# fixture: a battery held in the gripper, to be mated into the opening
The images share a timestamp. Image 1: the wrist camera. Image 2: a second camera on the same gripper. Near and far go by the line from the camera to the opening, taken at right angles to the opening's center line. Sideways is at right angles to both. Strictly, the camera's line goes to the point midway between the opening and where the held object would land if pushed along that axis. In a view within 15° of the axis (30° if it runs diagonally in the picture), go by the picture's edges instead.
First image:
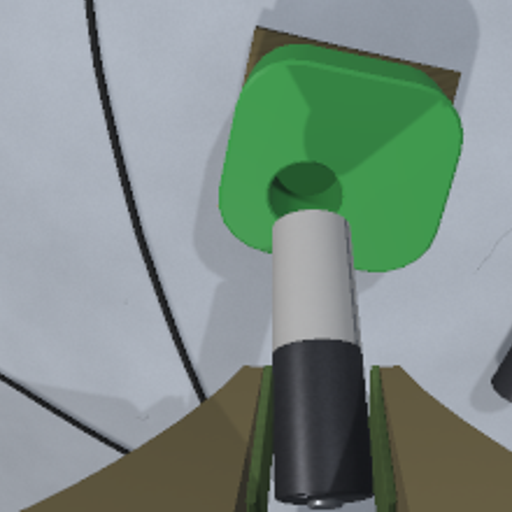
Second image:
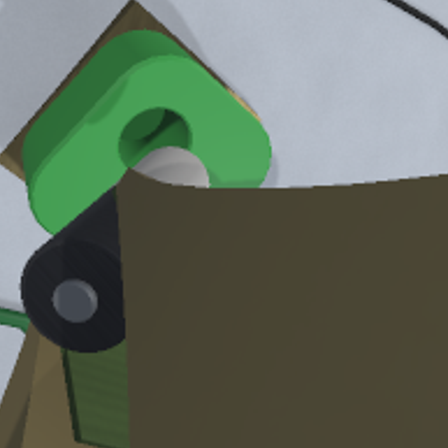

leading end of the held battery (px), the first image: (311, 229)
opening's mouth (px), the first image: (305, 197)
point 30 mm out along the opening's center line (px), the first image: (301, 268)
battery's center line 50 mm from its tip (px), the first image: (325, 500)
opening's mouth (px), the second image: (155, 144)
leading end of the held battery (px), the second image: (171, 184)
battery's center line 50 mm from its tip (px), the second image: (77, 298)
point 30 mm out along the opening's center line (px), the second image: (202, 223)
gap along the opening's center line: 15 mm
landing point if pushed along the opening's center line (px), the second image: (151, 149)
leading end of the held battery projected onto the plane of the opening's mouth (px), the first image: (312, 197)

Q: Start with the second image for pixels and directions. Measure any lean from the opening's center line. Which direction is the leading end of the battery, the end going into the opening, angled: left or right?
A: right

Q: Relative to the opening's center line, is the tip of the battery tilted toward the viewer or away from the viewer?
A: away

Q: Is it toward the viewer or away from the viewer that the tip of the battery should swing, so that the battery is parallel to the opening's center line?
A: toward

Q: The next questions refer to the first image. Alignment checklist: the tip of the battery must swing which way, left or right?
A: right

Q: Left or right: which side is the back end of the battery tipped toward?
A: Right

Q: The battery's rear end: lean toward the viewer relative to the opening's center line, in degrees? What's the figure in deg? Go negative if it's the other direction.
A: -31.6

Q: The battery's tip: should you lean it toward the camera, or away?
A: away
